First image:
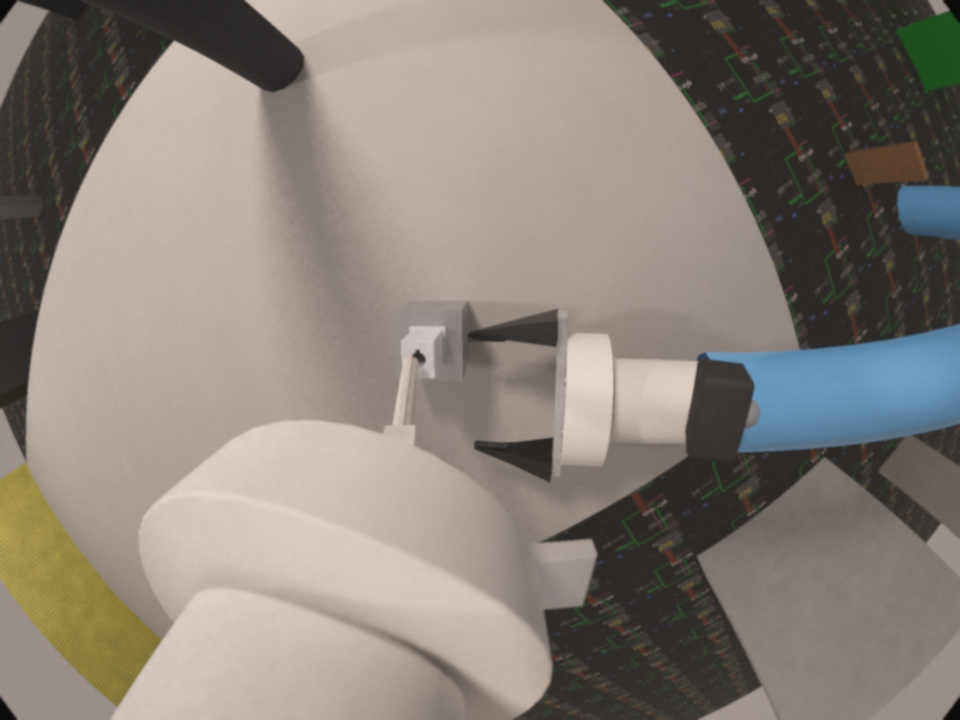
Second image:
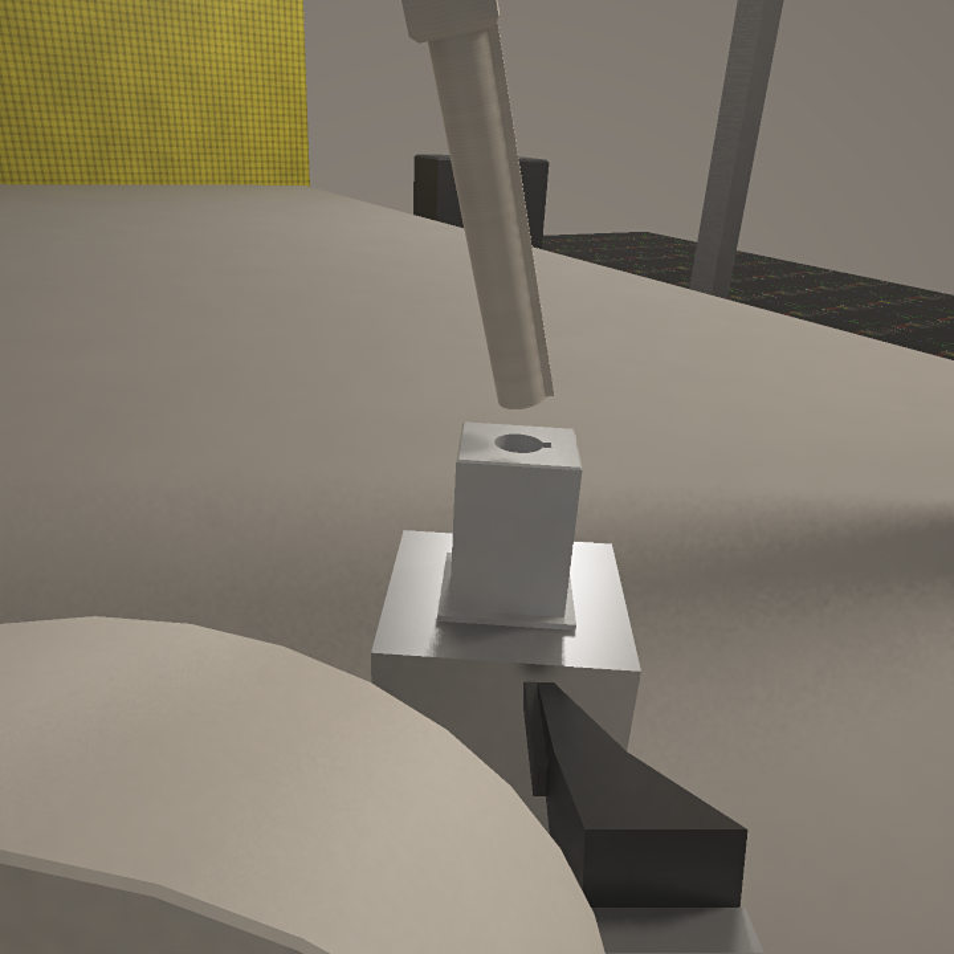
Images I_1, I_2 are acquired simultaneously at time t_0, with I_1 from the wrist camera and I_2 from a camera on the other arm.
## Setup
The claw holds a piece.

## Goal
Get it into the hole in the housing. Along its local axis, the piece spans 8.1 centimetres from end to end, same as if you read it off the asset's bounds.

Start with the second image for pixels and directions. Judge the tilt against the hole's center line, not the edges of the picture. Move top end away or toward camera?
away
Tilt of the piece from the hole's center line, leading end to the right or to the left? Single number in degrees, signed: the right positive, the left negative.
+13
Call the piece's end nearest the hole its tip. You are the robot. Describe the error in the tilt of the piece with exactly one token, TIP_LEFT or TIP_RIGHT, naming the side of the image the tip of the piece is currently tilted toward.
TIP_RIGHT
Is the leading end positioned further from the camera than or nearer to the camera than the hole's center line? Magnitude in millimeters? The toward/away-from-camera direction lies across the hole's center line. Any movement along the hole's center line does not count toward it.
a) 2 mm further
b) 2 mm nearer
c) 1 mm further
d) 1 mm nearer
a
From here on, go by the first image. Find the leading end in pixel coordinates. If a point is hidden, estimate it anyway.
[411, 363]
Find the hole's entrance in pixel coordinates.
[418, 359]
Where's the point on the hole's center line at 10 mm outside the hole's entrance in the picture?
[414, 365]
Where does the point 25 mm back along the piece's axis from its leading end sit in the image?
[407, 391]
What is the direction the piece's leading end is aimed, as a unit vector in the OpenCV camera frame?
[-0.09, -0.49, 0.87]
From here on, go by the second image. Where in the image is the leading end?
[522, 397]
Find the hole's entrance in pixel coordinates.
[518, 443]
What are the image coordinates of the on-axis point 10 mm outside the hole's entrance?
[523, 388]
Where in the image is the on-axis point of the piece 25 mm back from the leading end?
[496, 256]
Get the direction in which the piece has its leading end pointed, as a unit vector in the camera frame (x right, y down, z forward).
[0.19, 0.83, 0.52]
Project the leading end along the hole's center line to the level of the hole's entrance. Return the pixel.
[518, 438]
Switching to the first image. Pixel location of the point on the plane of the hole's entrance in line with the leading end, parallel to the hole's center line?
[414, 359]
